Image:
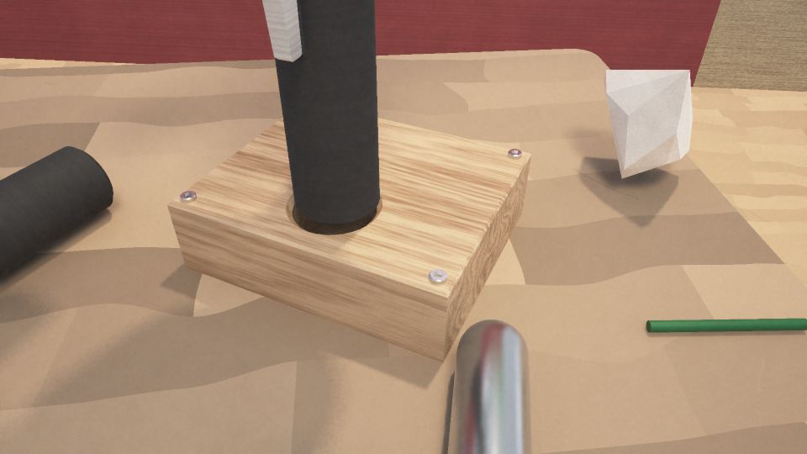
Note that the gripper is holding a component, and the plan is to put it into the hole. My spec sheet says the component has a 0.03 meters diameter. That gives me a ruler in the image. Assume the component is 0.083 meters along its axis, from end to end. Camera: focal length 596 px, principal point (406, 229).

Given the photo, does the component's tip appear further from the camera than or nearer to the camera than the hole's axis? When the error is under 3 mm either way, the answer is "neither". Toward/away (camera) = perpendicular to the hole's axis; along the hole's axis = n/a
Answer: neither
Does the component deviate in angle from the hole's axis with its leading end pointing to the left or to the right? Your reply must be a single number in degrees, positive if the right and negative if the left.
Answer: 0.0
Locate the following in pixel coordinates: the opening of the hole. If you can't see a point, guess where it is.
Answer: (334, 204)
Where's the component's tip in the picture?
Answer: (337, 202)
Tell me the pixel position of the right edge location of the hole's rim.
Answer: (376, 201)
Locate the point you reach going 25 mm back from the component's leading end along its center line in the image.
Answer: (332, 140)
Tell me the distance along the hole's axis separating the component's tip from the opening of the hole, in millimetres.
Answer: 1.4
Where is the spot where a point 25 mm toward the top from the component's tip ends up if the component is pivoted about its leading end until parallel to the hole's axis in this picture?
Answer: (332, 140)
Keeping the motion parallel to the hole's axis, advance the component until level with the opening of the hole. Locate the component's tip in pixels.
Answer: (338, 205)
